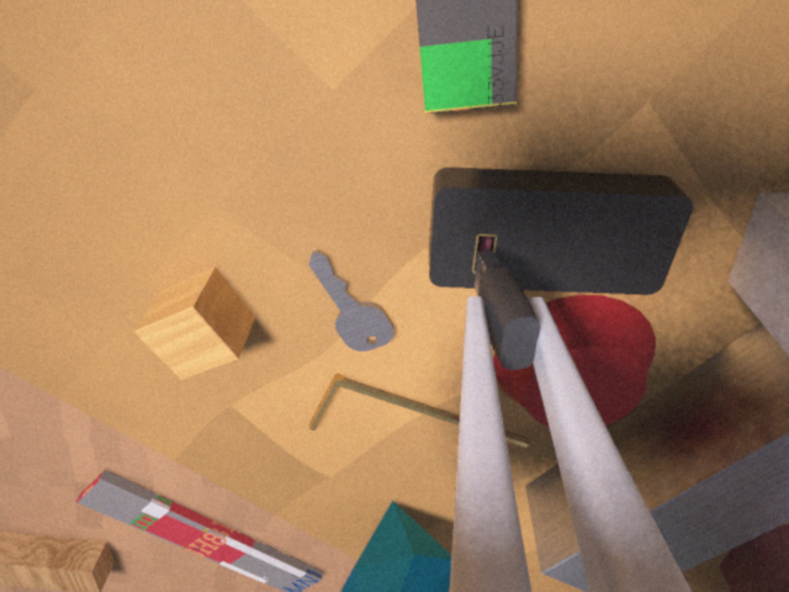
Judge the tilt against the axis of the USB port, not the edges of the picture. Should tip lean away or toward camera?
toward
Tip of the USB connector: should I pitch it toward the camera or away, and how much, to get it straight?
Toward, 2°
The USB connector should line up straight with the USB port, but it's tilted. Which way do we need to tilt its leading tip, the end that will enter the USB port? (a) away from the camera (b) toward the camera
b
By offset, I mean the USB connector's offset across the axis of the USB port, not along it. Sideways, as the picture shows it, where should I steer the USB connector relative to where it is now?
Further right
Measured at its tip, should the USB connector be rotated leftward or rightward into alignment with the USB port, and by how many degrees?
Rightward, 9°
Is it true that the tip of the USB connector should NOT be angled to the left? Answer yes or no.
yes
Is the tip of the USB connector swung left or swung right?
It's swung left.
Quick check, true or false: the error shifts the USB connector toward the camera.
True
